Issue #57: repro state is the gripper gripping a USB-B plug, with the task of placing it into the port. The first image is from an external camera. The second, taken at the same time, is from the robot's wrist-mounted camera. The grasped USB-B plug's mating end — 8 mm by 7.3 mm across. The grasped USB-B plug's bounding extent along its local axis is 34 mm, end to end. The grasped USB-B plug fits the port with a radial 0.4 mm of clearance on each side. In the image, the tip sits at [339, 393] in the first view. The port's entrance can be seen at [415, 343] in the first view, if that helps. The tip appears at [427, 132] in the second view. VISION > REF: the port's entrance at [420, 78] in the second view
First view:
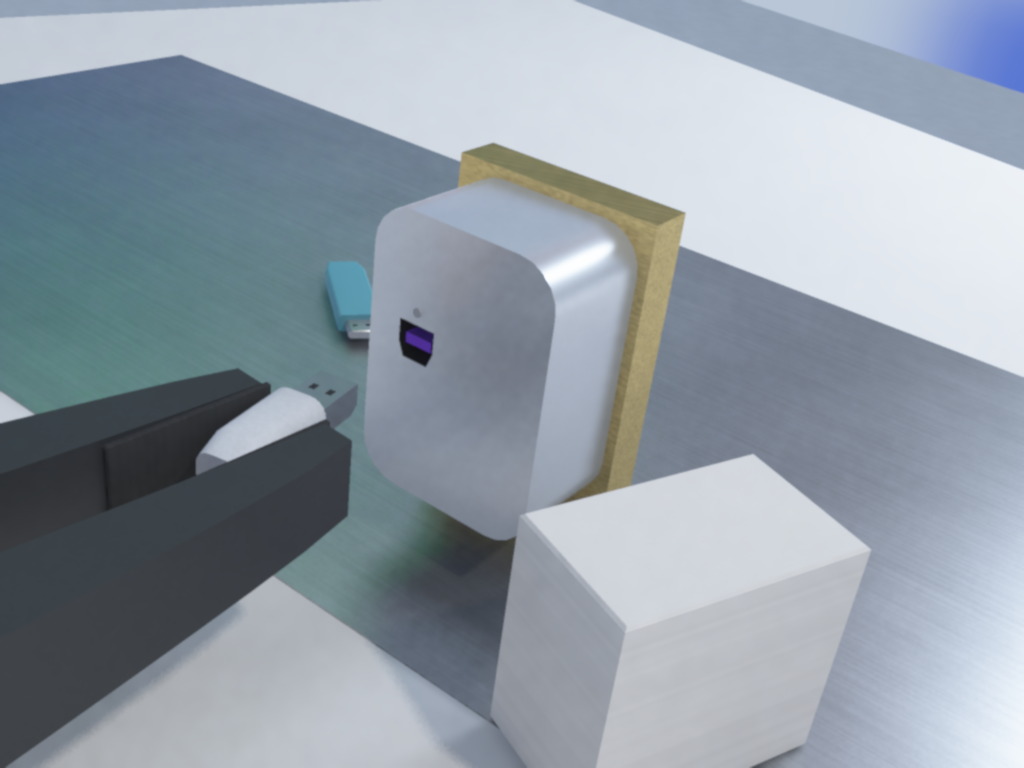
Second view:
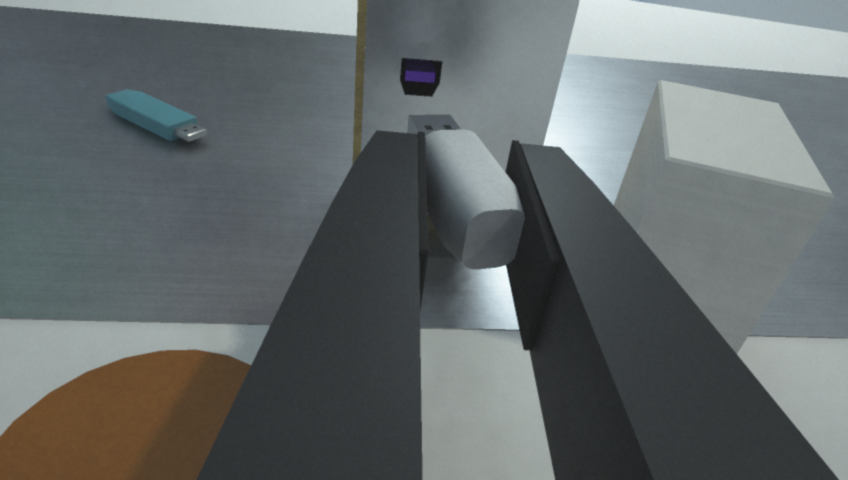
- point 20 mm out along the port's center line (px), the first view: [342, 378]
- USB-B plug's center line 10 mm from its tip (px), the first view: [307, 417]
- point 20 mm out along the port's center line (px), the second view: [427, 116]
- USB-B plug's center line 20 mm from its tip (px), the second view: [460, 187]
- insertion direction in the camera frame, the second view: [-0.07, -0.59, 0.80]
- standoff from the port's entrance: 20.8 mm
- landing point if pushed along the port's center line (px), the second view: [419, 91]
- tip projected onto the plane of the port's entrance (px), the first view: [415, 356]
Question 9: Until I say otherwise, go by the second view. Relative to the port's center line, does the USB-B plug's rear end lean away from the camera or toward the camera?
away
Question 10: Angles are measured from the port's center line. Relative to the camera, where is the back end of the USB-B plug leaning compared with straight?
Away from the camera
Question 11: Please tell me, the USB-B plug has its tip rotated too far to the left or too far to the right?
Too far to the left.
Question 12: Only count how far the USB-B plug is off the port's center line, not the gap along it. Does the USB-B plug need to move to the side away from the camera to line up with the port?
No
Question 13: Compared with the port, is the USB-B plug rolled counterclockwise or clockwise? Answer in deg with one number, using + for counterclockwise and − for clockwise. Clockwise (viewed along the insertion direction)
0
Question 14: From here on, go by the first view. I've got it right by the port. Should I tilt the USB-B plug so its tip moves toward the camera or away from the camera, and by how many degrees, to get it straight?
Tip toward the camera, 8°
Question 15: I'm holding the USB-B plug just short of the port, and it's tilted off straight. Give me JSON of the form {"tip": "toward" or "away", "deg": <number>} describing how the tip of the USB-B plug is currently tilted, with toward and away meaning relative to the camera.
{"tip": "away", "deg": 8}
